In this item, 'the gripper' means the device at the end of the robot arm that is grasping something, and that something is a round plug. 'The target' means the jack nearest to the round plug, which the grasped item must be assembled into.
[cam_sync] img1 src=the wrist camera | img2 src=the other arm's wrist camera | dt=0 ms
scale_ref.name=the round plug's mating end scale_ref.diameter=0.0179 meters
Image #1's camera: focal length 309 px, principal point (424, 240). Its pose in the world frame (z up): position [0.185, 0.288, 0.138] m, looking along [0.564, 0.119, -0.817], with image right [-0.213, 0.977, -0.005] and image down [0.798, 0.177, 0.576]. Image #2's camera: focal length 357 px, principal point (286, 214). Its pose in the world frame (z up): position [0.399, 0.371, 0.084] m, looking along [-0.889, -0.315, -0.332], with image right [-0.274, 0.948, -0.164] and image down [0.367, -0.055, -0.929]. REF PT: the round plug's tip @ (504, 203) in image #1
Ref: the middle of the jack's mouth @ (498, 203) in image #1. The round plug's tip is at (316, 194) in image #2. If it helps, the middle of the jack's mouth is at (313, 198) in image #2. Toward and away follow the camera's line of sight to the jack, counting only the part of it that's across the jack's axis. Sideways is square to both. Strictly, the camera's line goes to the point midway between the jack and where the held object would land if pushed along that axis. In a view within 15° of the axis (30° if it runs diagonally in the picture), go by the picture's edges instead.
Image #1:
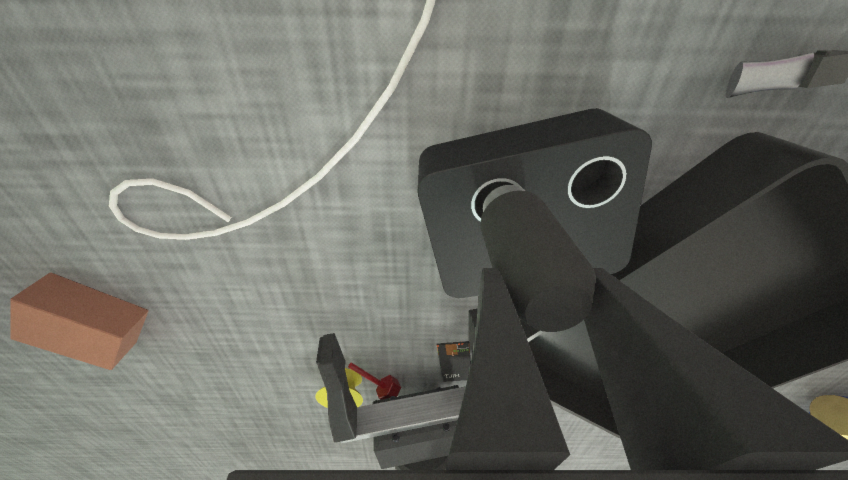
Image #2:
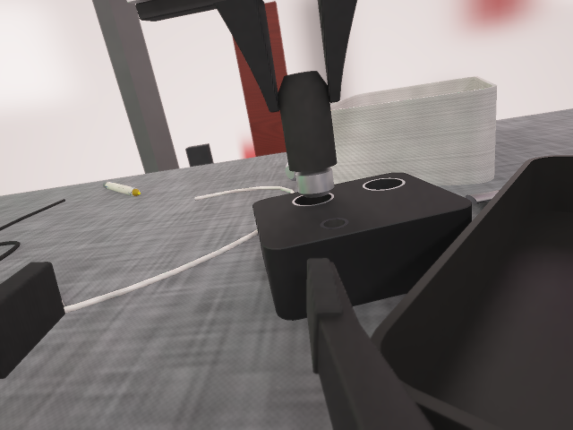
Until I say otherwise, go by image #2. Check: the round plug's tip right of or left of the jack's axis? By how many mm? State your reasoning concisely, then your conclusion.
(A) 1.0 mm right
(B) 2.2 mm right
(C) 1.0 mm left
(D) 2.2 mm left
Leading end at (316, 194), jack at (313, 198)
Gap along the axis ≈ 1.9 mm
Pushed straight in, it lands at (317, 197)
Its miss has a component of 4.5 px right
Scale that way ≈ 2.03 px/mm
Offset = 4.5 / 2.03 = 2.2 mm
Answer: B
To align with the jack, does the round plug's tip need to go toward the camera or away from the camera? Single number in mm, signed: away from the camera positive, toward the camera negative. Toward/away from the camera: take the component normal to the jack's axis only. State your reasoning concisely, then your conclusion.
Image #2: leading end at (316, 194), jack at (313, 198)
Image #1: leading end at (504, 203), jack at (498, 203)
Let g be the gap along the axis, d the offset away from image #2's camera, and s the offset to the right in image #2
s ≈ 2.2 mm
In image #2 it looks 2.0 mm out along the axis: 0.95 g + 0.3 d = 2.0
In image #1 it looks 1.3 mm out along the axis: 0.52 g - 0.78 d + 0.35 s = 1.3
Solving: g = 1.9 mm, d = 0.6 mm
Answer: -0.6
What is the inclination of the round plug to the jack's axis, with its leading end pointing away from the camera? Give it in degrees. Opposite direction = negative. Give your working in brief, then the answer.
If it were straight, the round plug would be seen about 73° from end-on
It's seen about 76° from end-on
Its back end leans 76 - 73 = 3° away from the camera, so its leading end points toward the camera
Answer: -3
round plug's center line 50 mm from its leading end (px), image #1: (549, 292)
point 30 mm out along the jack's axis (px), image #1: (516, 249)
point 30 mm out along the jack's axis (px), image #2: (304, 138)
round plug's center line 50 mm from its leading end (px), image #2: (302, 87)
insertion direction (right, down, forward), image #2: [0.16, 0.93, 0.33]
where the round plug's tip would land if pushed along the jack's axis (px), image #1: (503, 201)
